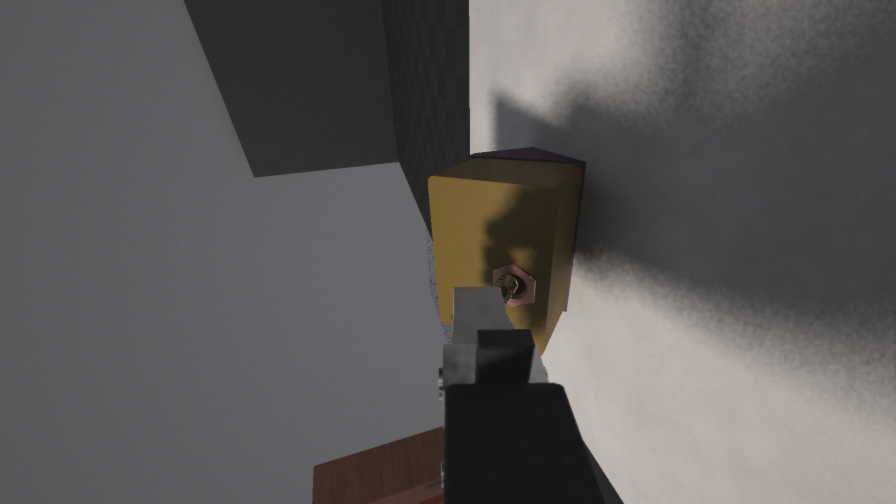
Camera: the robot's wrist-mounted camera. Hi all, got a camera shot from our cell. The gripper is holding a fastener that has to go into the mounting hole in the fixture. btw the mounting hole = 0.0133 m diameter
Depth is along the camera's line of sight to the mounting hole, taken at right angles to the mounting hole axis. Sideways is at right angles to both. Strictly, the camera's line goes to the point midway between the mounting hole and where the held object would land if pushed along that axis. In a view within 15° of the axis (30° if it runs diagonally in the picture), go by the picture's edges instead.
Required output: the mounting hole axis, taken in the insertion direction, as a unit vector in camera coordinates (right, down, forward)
[0.51, -0.41, 0.76]
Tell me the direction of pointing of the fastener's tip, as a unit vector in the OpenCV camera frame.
[0.52, -0.38, 0.77]
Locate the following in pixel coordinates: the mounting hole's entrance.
(512, 286)
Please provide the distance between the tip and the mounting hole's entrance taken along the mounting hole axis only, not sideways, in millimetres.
0
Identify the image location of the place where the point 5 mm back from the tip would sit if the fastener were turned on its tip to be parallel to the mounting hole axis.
(505, 287)
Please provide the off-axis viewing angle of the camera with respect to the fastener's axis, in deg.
37
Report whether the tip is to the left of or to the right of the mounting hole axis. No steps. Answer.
Left
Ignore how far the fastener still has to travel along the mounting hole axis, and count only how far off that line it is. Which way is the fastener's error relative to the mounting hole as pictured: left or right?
Left
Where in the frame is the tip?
(508, 282)
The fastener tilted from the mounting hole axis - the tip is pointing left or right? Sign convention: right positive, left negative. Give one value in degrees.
1
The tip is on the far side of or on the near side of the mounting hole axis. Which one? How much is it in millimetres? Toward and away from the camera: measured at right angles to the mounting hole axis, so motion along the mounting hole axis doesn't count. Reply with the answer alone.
1 mm to the near side
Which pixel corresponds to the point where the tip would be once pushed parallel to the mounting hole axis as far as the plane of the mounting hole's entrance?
(508, 282)
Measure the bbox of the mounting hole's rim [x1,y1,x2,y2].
[502, 276, 523, 296]
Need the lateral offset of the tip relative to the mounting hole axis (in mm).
3
